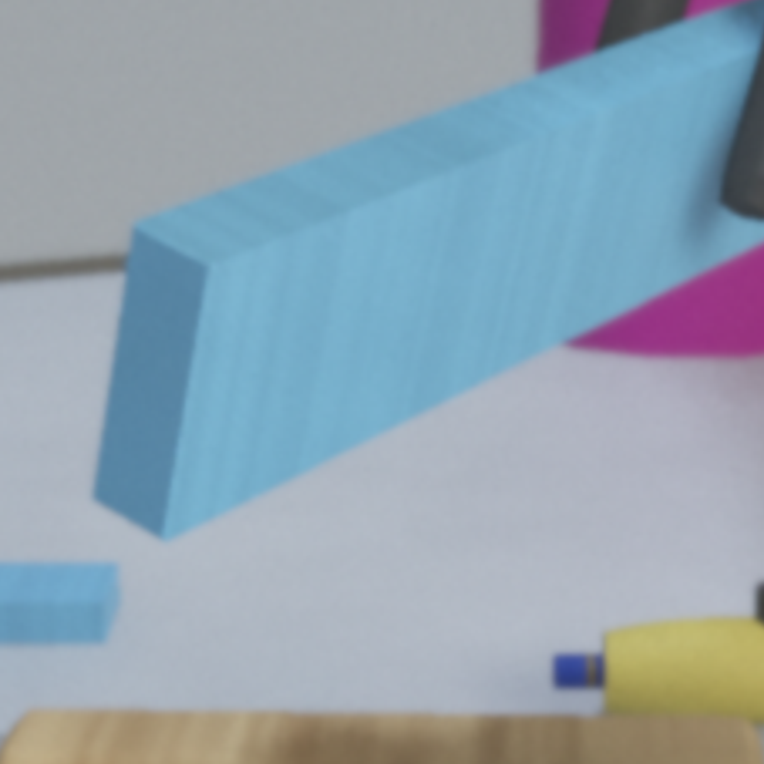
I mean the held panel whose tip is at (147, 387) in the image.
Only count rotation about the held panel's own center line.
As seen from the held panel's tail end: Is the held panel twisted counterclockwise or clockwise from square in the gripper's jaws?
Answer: counterclockwise
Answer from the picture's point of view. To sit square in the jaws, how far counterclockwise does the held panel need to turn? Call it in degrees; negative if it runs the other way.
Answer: 18
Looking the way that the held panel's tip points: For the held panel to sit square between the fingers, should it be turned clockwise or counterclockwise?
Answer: clockwise
